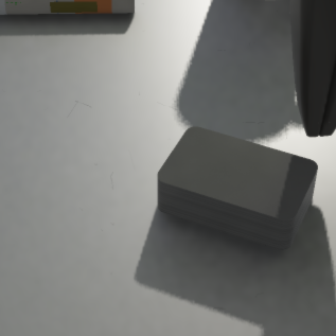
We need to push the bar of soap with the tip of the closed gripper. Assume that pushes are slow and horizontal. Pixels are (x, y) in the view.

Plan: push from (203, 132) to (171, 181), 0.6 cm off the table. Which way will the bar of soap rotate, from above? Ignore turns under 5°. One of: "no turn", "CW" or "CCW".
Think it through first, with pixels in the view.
In the view, it goes mostly down.
The center of mass is at (236, 185). Projected to the push's height, it's at (236, 194).
The push's line passes left of the center of mass.
Pushing down, left of the center of mass, turns it counterclockwise.
Answer: CCW
